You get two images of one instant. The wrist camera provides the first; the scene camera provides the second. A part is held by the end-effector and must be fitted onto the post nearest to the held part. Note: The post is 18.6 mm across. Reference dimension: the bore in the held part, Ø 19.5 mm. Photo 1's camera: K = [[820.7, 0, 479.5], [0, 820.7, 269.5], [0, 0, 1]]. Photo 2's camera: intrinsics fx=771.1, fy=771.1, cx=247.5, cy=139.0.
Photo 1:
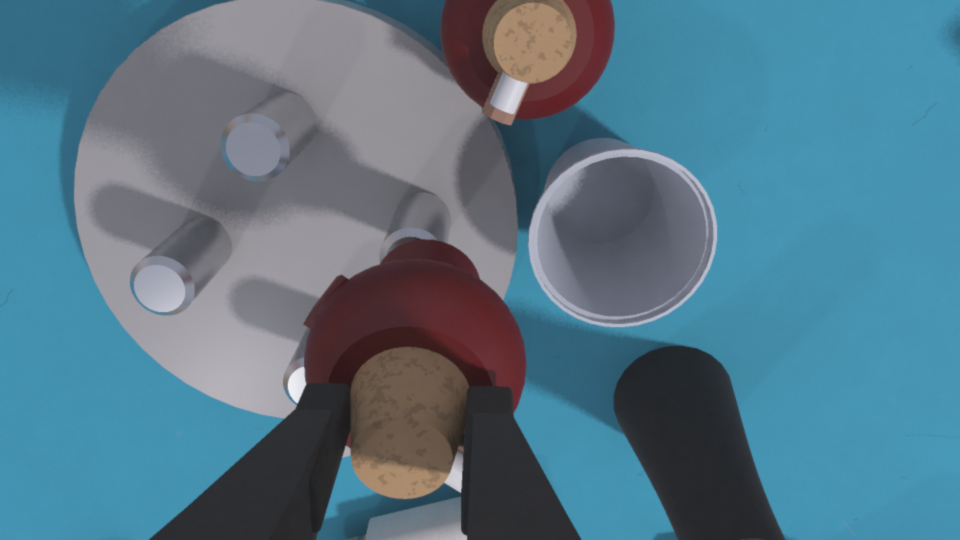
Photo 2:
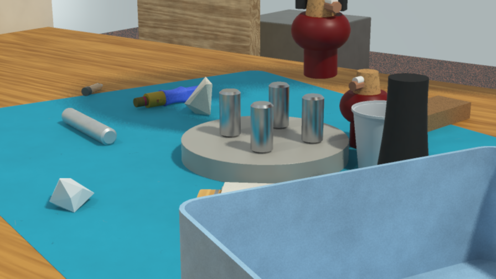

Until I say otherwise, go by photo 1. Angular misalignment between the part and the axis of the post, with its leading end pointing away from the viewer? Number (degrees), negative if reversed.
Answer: -4
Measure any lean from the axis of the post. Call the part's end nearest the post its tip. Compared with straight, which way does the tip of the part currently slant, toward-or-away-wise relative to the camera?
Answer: Toward the camera
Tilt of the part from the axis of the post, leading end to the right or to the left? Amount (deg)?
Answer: left, 1°
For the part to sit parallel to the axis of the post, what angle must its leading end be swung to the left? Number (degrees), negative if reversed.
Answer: -1
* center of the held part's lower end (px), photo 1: [427, 288]
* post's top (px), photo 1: [411, 261]
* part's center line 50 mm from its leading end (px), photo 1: [410, 397]
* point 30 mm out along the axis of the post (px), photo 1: [400, 303]
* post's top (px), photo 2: [313, 95]
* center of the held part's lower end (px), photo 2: [320, 74]
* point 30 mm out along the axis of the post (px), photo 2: [314, 60]
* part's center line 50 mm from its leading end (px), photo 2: [320, 14]
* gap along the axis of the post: 18.7 mm
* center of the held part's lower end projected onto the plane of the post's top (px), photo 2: [319, 96]
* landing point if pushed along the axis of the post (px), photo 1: [432, 263]
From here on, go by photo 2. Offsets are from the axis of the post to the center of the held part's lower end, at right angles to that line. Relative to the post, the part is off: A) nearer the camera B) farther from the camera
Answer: A
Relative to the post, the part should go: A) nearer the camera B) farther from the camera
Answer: B
